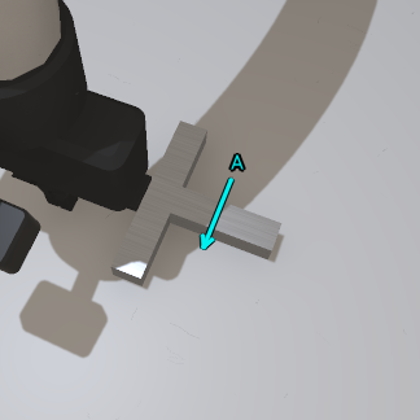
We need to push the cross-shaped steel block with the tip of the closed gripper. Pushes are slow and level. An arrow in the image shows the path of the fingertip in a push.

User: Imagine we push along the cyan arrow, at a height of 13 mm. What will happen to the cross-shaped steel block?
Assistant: It slides, and turns clockwise by about 25° (seen from above).
